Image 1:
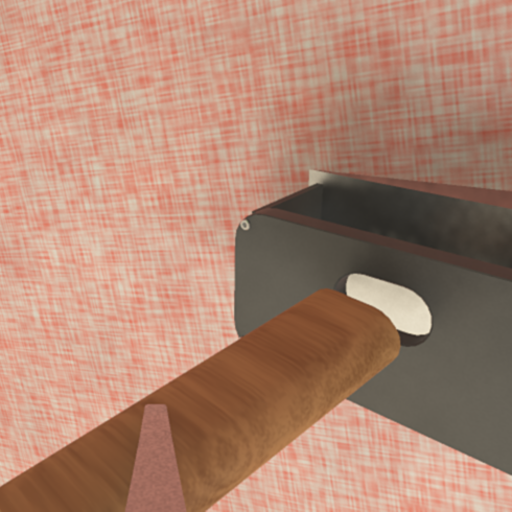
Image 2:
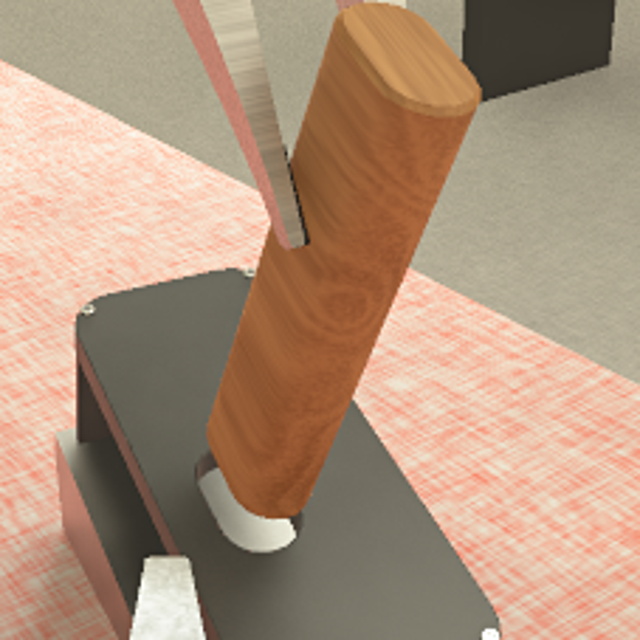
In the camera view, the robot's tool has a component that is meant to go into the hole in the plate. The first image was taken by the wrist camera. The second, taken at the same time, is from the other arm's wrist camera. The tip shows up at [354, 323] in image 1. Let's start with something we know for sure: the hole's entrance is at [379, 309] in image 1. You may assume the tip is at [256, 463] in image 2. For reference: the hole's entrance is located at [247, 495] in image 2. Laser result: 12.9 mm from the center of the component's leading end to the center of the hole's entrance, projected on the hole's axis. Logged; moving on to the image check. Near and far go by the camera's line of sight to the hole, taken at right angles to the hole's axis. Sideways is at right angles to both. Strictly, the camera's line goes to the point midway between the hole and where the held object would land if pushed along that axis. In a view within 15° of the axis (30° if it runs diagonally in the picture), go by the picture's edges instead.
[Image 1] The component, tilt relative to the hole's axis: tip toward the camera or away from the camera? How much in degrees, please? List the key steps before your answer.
If it were straight, the component would be seen about 38° from end-on
It's seen about 46° from end-on
Its tail end leans 46 - 38 = 8° away from the camera, so its tip points toward the camera
So: toward, 8°
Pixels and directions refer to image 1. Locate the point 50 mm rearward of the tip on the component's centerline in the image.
[239, 403]
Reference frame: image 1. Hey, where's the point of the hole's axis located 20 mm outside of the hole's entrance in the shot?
[348, 333]
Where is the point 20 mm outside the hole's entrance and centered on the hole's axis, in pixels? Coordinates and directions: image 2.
[256, 437]
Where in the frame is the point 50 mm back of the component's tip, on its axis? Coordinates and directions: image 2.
[311, 315]
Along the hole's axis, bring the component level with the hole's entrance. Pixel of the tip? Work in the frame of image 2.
[251, 500]
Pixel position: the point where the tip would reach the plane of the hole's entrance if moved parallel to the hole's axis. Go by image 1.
[374, 307]
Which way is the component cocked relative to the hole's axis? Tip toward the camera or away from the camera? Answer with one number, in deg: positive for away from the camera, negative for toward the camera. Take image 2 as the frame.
3
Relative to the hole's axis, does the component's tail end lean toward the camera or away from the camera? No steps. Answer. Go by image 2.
toward
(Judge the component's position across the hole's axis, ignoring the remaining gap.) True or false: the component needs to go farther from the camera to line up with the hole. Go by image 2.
True
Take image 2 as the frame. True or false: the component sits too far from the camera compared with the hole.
False
